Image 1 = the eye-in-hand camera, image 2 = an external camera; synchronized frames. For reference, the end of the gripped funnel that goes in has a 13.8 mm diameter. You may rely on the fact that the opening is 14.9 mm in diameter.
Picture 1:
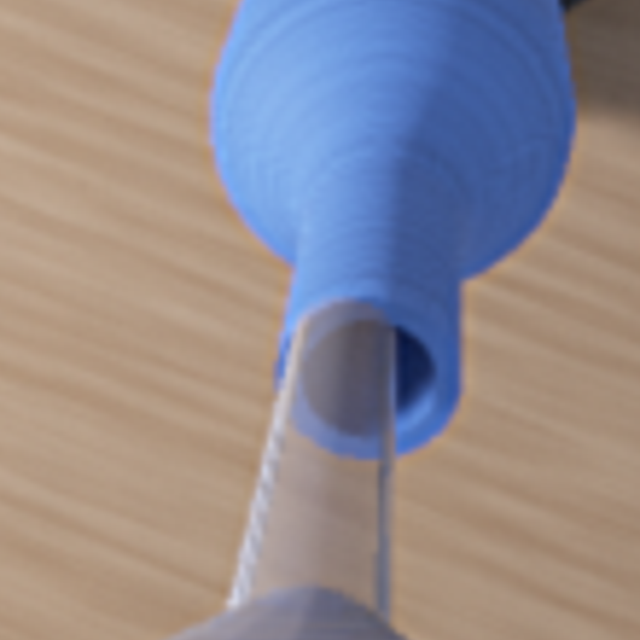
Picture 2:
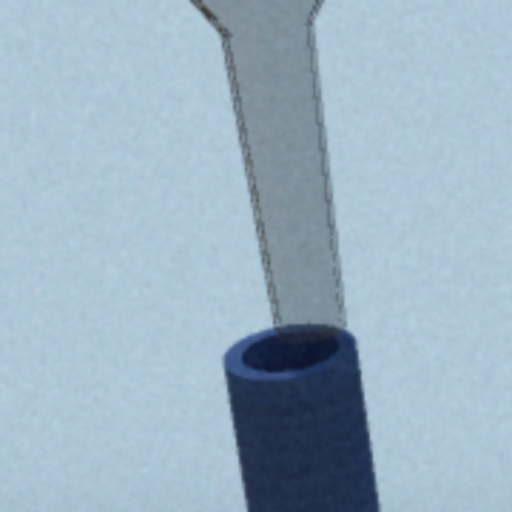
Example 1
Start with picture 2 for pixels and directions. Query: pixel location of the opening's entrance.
[289, 351]
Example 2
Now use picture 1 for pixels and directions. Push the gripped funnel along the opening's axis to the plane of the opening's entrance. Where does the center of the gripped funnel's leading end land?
[345, 336]
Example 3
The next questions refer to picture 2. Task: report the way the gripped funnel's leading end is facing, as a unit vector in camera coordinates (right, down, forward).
[0.07, 0.91, 0.40]
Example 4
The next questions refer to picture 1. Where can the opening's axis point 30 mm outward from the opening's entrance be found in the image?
[353, 552]
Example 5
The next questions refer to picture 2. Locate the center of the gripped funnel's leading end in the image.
[311, 328]
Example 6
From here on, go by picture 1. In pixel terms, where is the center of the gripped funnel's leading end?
[344, 342]
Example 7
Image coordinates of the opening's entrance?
[369, 380]
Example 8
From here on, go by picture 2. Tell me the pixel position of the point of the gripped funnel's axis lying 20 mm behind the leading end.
[293, 209]
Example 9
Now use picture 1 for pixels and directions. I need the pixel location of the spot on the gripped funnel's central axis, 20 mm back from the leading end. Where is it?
[331, 448]
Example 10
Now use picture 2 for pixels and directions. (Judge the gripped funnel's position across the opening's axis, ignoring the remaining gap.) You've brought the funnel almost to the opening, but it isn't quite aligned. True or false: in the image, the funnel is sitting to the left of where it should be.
False
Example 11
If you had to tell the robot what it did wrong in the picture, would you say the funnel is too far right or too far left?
I'd say it's too far right.
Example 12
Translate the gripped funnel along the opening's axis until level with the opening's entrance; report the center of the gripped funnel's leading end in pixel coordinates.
[312, 335]
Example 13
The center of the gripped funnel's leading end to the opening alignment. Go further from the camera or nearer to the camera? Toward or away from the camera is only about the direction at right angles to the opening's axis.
Nearer
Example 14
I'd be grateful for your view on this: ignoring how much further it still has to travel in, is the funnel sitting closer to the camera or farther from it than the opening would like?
farther
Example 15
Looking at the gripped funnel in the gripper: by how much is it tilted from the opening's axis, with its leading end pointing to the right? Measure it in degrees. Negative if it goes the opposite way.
0
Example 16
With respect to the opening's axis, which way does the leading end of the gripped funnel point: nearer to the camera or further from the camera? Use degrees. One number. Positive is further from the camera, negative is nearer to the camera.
0
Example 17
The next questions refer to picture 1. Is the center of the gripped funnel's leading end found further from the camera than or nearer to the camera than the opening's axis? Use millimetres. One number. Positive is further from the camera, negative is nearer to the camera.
-5.1
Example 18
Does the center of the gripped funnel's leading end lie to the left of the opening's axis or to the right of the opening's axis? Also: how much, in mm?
3.1 mm left
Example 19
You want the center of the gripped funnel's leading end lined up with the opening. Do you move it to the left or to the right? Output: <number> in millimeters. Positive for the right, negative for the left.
3.1
